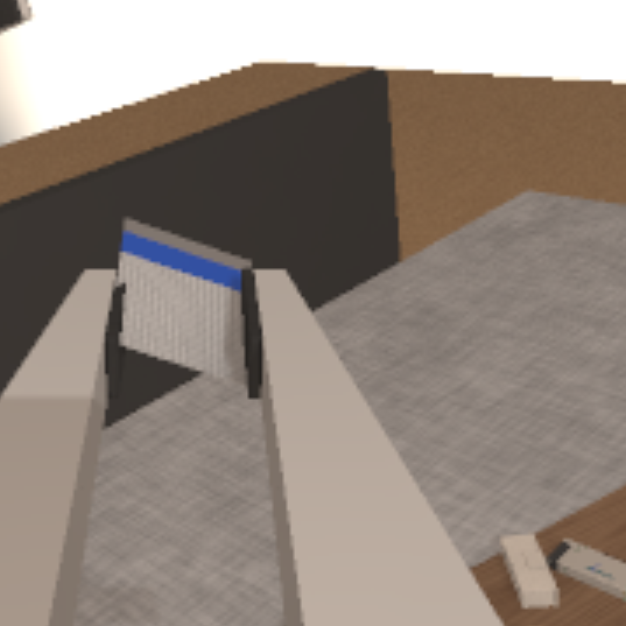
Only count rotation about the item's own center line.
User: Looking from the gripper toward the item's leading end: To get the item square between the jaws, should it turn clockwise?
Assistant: No
